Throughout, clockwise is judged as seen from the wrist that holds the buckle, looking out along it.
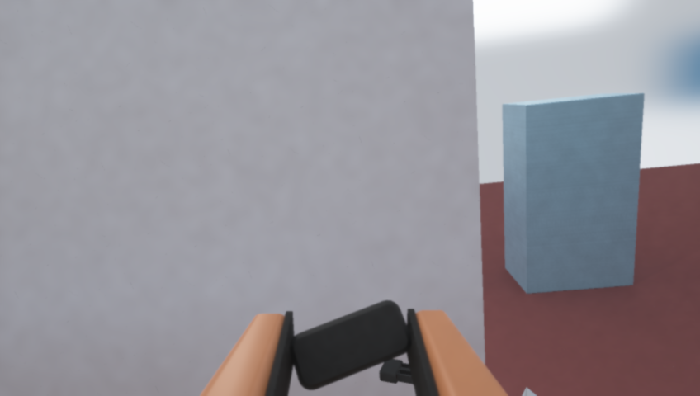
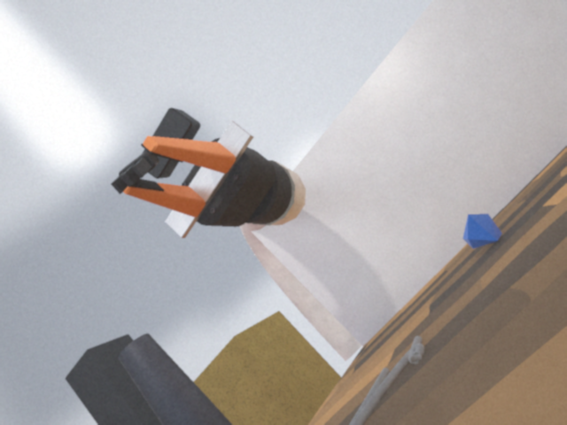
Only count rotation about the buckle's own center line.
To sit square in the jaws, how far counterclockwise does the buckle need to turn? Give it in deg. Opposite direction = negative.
-19

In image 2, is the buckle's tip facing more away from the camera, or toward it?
toward

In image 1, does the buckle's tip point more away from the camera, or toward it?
away
